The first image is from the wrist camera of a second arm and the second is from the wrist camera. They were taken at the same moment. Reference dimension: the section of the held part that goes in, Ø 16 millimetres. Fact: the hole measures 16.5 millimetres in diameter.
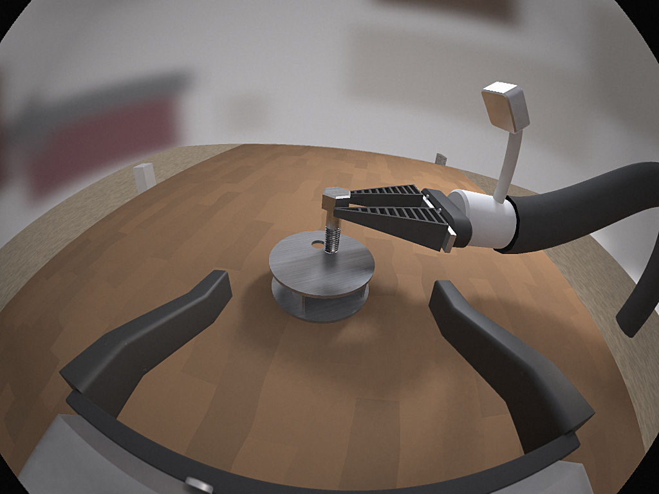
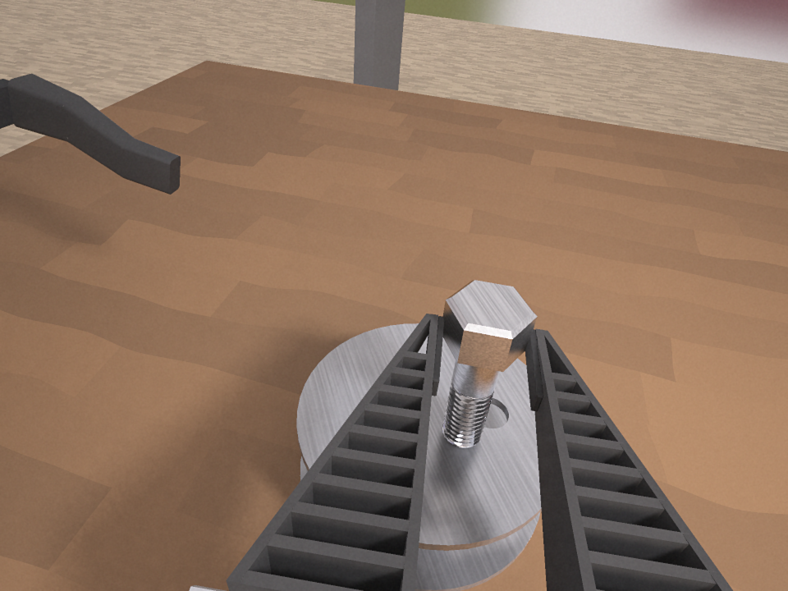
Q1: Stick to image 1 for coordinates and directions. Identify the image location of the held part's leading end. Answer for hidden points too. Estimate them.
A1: (330, 249)
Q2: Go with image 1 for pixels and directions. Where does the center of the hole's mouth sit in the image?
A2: (318, 244)
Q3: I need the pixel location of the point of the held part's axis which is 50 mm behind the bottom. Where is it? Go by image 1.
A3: (335, 207)
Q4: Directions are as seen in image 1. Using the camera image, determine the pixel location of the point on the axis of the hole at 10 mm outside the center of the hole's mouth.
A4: (319, 236)
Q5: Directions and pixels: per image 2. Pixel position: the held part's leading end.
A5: (461, 432)
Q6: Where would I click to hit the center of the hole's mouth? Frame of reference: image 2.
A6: (488, 412)
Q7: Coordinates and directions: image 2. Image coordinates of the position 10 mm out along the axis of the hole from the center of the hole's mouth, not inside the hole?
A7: (493, 396)
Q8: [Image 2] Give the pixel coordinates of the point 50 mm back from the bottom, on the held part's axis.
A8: (483, 341)
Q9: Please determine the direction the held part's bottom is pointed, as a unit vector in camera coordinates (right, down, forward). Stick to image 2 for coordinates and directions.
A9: [-0.05, 0.77, 0.64]
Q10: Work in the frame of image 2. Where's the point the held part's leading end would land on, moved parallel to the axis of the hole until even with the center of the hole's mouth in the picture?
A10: (461, 434)
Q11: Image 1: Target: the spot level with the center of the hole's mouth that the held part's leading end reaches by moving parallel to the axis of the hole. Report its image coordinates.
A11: (330, 250)
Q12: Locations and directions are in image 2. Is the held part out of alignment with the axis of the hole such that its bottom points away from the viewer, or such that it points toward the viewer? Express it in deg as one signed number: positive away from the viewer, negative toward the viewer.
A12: 1.0
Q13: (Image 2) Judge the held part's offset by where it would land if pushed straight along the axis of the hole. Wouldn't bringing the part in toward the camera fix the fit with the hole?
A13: No
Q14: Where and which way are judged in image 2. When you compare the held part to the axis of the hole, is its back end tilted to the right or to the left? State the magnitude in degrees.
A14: Left, 0.7°
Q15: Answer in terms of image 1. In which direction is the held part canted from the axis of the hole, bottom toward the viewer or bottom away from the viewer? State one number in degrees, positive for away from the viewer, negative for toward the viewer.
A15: 0.9
